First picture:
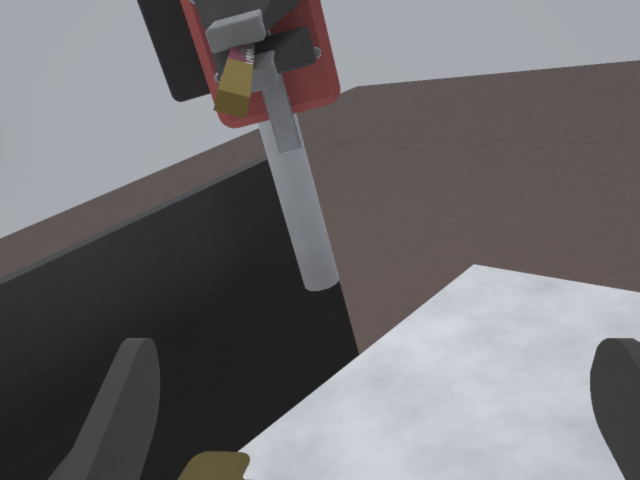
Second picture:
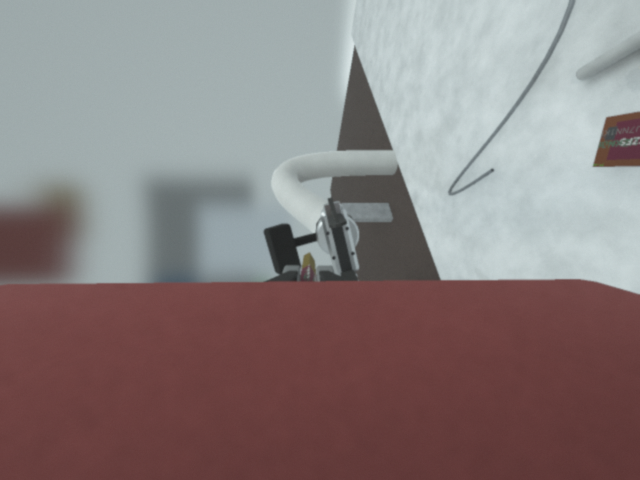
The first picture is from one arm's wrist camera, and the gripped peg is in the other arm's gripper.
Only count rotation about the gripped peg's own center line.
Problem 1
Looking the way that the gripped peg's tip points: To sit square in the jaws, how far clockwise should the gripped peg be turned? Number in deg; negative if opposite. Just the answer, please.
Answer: 29
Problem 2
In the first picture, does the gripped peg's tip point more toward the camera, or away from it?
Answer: Toward
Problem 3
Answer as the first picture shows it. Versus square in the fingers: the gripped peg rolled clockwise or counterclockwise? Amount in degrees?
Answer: Clockwise, 29 deg
